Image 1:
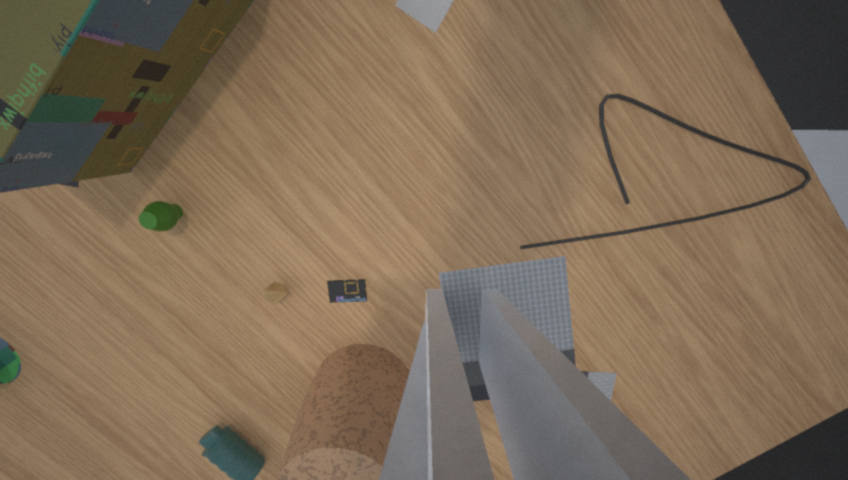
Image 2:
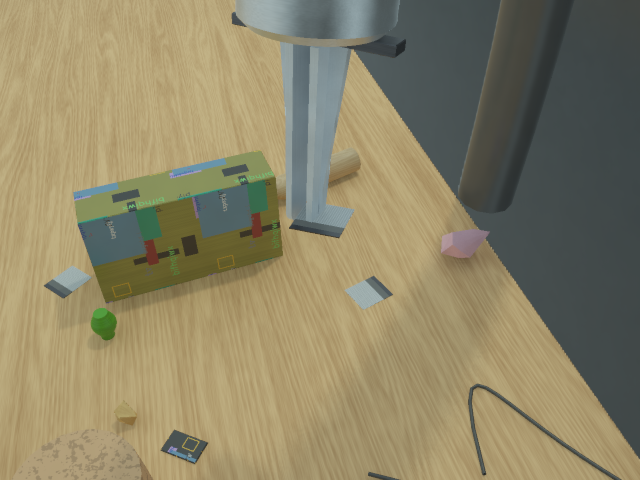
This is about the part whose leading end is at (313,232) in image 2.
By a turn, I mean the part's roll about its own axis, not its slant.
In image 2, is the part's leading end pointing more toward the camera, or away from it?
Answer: Toward
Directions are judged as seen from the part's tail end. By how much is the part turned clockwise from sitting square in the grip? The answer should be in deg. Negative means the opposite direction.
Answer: 2
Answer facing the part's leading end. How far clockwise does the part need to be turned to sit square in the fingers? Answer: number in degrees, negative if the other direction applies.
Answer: 2
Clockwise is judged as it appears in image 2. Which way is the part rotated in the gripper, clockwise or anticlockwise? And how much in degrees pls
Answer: Anticlockwise, 2°
